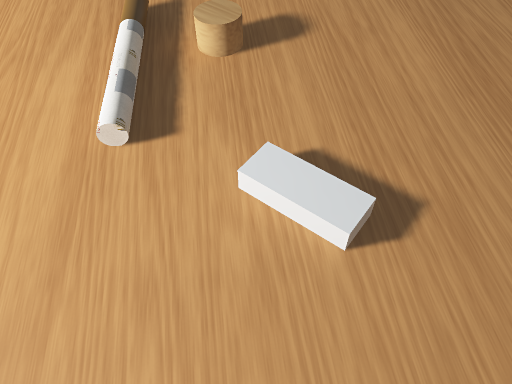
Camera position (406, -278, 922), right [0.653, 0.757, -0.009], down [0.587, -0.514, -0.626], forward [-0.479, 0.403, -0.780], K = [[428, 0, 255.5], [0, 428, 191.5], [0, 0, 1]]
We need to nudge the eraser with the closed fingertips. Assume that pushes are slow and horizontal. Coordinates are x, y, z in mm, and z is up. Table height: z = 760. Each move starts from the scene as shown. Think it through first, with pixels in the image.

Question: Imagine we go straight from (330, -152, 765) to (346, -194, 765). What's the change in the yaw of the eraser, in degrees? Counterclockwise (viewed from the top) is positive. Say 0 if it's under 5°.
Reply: Center of mass: (303, 192)
Path: (352, 168) to (315, 236)
Looking along the push, its line passes 14 mm left of the center of mass.
Pushing on the left turns it clockwise.
Answer: -53

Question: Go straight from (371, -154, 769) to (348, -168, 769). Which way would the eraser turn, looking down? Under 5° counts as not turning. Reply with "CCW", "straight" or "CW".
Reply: Center of mass: (303, 192)
Path: (424, 218) to (360, 203)
The line of the push goes through the center of mass.
That leaves almost no lever to turn it.
Answer: straight
